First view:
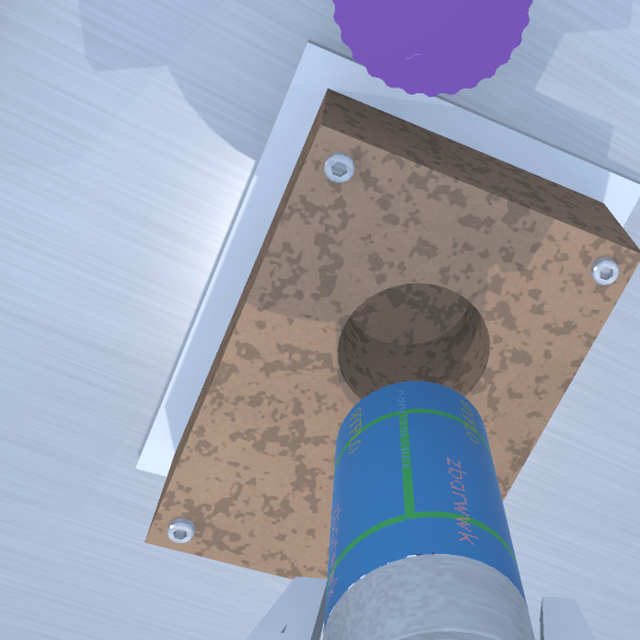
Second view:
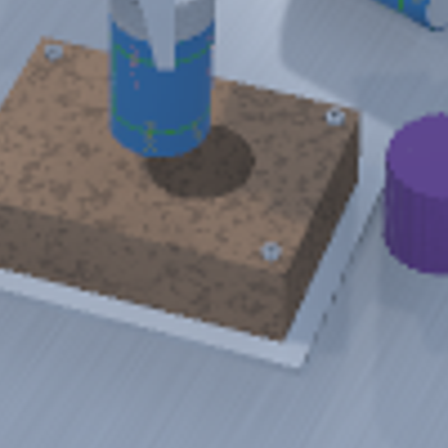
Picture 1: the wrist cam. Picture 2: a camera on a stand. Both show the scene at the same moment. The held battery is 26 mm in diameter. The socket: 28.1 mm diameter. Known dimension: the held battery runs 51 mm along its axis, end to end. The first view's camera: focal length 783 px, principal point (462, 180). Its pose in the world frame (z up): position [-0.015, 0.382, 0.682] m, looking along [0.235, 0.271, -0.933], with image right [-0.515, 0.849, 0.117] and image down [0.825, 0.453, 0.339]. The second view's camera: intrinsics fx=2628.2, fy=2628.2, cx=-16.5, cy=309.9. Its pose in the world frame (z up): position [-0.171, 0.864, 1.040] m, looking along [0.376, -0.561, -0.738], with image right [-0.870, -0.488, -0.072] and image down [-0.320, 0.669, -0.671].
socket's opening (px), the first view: (414, 351)
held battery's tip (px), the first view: (411, 446)
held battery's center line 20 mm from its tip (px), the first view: (418, 529)
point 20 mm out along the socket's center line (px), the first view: (422, 419)
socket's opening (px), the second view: (200, 161)
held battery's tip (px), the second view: (159, 123)
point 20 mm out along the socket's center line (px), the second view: (199, 105)
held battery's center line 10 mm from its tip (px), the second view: (160, 94)
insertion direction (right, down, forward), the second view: [0.07, 0.67, 0.74]
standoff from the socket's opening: 13 mm
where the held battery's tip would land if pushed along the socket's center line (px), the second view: (160, 160)
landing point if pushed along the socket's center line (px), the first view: (407, 399)
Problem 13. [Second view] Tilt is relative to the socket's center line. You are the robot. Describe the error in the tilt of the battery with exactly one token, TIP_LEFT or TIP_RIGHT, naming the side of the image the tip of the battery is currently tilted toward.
TIP_LEFT
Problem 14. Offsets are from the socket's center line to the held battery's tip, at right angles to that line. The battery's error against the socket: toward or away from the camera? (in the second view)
Away
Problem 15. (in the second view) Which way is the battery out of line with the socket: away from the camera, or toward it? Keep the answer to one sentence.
It is out of line away from the camera.
